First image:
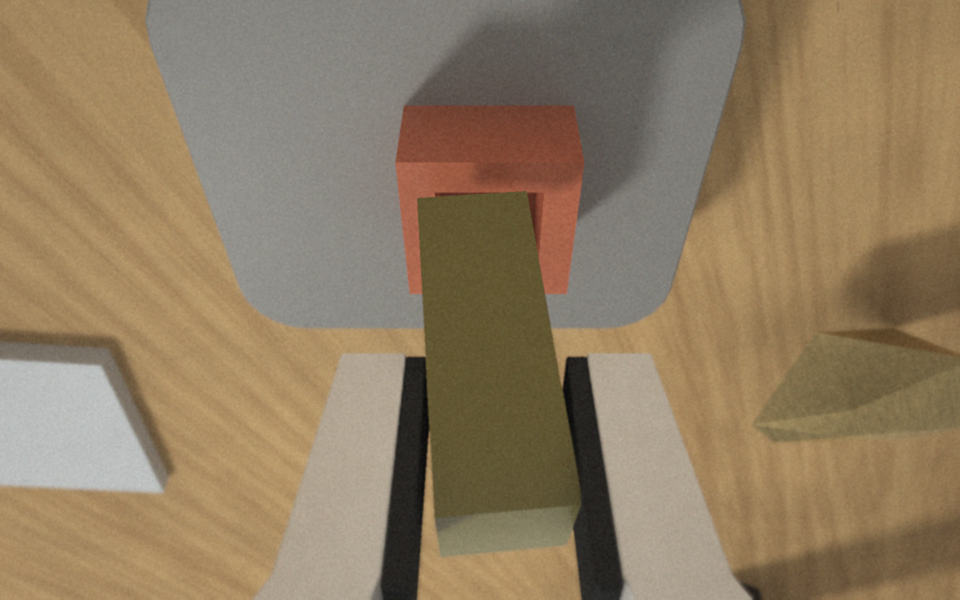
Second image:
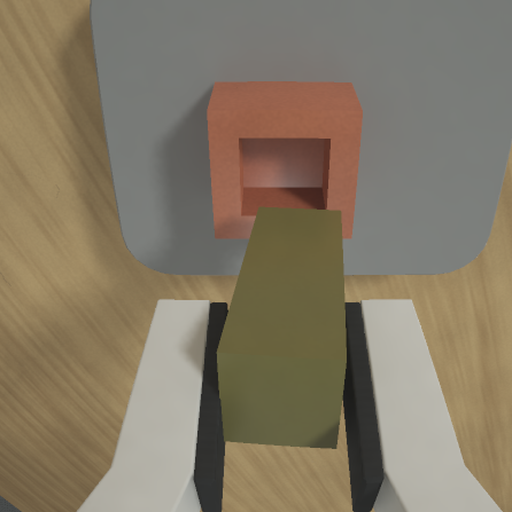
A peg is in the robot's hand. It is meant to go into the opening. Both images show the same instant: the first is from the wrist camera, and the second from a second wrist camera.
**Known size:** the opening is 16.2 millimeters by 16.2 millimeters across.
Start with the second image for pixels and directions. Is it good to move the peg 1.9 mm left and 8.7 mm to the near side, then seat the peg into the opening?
No. Swing the peg's back end 4.7° right and 9.1° to the far side, pivoting on its leading end. Then make that move, and guide it straight in.

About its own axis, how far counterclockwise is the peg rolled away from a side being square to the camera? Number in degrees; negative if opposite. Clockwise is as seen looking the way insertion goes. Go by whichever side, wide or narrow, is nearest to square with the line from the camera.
+4.1

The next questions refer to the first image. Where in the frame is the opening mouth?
[488, 234]

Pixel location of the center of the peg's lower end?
[472, 230]

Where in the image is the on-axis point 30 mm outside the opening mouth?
[491, 391]

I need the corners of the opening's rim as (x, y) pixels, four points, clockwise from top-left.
[434, 192], [544, 192], [537, 271], [439, 271]

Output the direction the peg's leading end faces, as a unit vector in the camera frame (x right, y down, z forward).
[-0.09, -0.82, 0.57]

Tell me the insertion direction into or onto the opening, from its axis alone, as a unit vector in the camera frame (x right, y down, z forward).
[0.00, -0.73, 0.69]

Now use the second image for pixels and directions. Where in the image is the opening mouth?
[284, 178]

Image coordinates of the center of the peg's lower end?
[298, 245]

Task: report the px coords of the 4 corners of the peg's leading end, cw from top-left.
[258, 206], [341, 210], [336, 281], [259, 277]

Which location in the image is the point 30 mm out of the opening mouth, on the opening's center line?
[288, 282]

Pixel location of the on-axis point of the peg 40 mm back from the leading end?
[281, 397]

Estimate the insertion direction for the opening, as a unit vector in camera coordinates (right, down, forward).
[0.00, -0.59, 0.80]

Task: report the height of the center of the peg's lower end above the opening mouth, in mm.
9.1 mm

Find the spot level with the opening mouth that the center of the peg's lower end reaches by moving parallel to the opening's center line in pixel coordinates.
[296, 217]

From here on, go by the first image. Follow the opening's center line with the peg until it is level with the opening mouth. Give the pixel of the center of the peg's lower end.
[472, 190]

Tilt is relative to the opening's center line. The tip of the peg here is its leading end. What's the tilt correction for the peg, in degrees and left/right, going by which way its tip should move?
5.3° right

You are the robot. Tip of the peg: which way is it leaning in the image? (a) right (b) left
b
